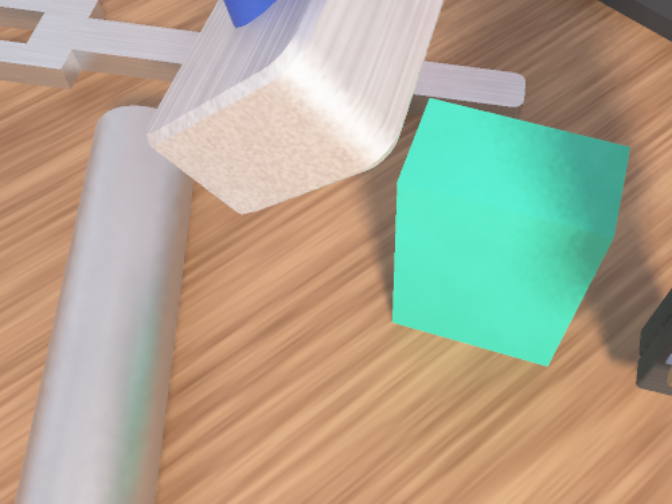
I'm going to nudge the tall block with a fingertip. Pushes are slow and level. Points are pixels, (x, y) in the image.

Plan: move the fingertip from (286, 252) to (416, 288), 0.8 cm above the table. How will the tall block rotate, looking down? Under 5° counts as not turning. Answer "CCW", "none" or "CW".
none
